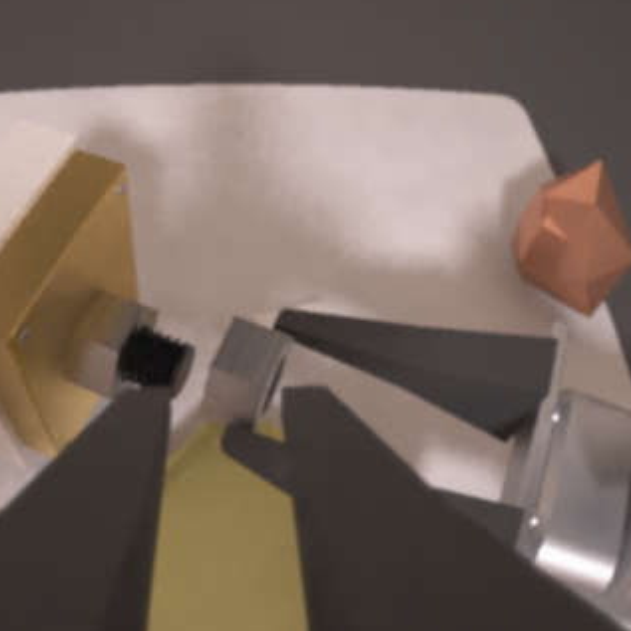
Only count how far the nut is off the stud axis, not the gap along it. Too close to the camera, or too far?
Too close.
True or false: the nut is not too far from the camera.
True
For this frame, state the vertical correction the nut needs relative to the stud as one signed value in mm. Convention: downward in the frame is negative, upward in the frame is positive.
-6.2 mm
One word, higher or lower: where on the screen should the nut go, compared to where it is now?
lower
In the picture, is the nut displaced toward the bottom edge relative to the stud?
No
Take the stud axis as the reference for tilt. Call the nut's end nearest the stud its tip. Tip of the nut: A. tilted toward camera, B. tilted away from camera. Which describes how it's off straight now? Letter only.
B
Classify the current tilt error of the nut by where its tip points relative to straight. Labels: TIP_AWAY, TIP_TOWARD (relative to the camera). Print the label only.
TIP_AWAY
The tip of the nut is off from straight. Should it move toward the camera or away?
toward
